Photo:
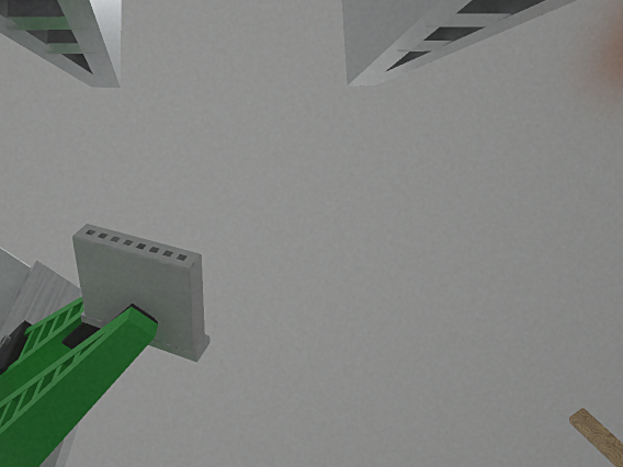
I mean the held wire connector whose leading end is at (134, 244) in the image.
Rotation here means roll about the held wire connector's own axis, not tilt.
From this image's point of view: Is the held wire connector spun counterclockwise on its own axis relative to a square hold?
No
